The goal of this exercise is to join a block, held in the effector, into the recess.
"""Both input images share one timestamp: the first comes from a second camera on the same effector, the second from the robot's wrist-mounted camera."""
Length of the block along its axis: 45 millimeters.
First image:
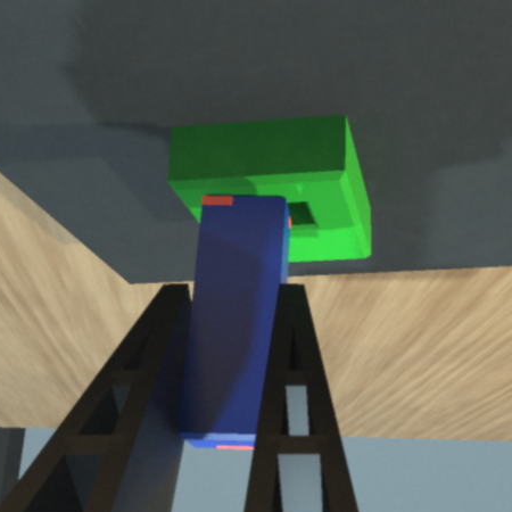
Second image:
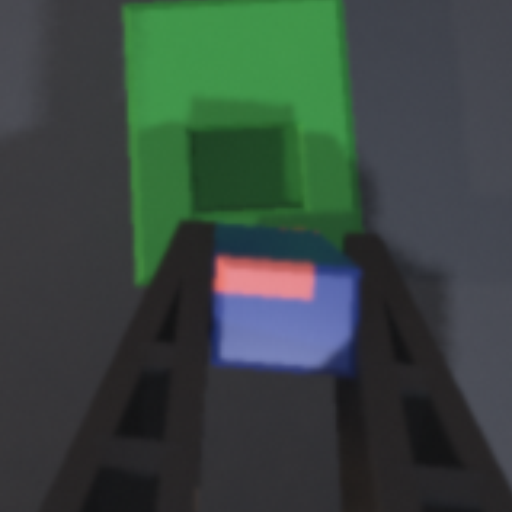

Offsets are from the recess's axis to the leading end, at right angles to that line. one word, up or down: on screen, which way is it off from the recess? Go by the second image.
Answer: down

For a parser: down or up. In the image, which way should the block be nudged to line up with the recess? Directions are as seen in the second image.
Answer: up

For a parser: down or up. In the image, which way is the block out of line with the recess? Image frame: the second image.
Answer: down

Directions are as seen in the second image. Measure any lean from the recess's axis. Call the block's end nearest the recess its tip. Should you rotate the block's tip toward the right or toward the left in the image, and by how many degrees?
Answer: Toward the right, 1.6°

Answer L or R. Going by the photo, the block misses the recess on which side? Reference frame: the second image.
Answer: R

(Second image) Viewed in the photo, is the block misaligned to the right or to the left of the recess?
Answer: Right

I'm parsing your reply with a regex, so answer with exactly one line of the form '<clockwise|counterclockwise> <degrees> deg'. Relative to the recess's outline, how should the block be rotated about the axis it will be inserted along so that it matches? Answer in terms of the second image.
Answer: counterclockwise 7.3 deg
